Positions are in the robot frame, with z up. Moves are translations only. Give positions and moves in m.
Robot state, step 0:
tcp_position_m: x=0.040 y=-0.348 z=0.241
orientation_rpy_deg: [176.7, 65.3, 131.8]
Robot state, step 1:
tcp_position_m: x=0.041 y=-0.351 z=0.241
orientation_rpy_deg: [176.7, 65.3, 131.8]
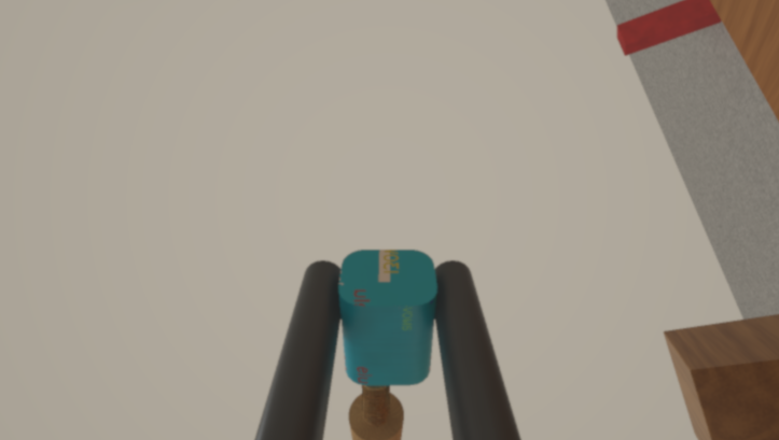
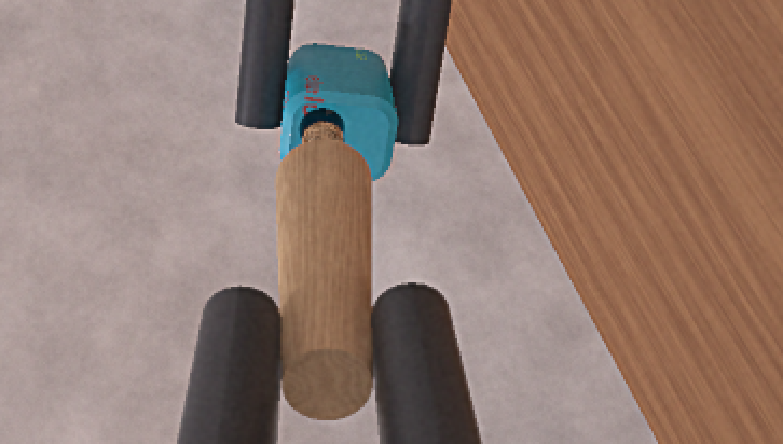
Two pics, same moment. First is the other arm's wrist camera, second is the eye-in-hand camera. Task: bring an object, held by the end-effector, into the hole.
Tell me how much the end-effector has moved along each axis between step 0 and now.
x=0.001 y=-0.003 z=0.000
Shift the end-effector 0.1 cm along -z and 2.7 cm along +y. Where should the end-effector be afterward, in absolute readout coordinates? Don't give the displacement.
x=0.041 y=-0.324 z=0.240
